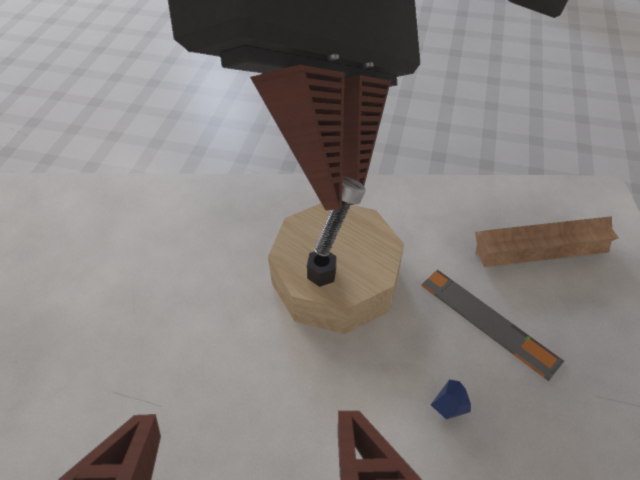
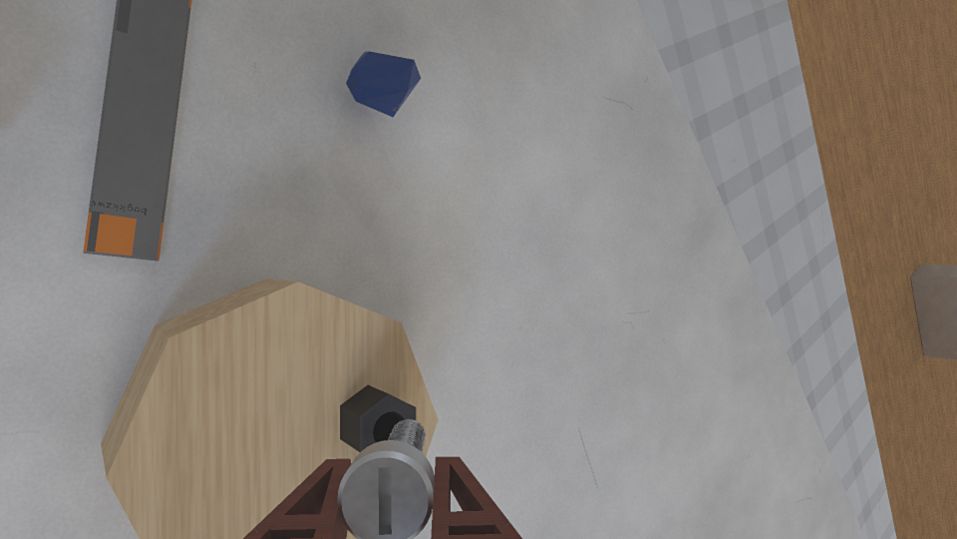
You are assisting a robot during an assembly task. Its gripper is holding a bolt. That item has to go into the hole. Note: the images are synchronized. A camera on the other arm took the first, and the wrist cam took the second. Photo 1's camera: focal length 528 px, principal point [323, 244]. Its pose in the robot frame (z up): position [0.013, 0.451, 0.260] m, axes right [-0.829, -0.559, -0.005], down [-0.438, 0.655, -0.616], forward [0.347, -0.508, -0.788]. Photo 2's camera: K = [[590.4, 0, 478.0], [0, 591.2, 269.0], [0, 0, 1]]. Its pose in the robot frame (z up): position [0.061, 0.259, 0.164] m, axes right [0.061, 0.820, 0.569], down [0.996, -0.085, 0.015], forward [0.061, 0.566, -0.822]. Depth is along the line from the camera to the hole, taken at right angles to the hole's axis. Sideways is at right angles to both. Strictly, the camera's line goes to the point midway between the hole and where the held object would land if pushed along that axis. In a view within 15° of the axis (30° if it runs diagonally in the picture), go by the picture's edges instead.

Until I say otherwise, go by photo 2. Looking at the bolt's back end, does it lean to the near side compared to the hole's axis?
yes
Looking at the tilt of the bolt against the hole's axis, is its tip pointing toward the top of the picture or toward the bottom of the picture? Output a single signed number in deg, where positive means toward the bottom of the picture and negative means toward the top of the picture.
-15
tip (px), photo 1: [321, 252]
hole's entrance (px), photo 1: [321, 260]
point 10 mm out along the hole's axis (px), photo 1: [321, 248]
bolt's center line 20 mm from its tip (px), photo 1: [336, 218]
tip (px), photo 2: [408, 436]
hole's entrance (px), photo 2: [389, 429]
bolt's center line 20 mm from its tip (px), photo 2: [398, 463]
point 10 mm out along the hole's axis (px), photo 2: [409, 440]
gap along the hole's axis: 8.0 mm
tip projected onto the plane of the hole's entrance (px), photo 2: [392, 427]
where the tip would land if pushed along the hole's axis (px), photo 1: [321, 261]
